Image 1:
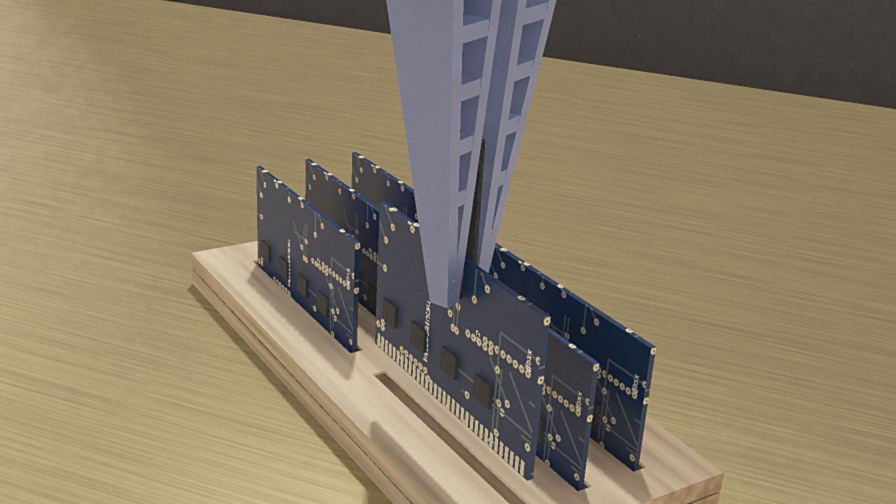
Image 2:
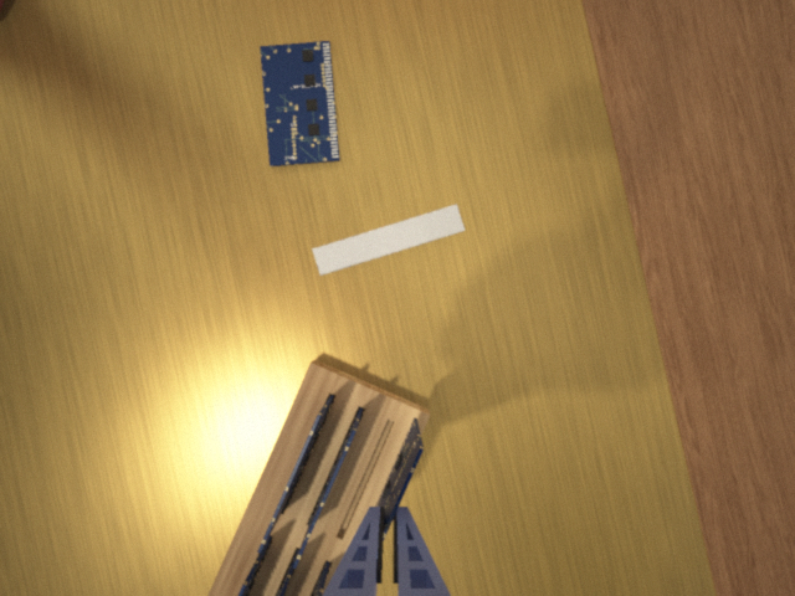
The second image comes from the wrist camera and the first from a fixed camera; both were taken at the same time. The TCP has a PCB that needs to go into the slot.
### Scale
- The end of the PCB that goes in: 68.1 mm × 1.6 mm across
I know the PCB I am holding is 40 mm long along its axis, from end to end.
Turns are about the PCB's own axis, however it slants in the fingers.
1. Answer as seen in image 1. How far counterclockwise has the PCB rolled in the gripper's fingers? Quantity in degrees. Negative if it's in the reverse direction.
-24
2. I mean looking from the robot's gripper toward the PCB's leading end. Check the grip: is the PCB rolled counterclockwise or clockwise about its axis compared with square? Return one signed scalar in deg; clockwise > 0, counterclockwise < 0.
24
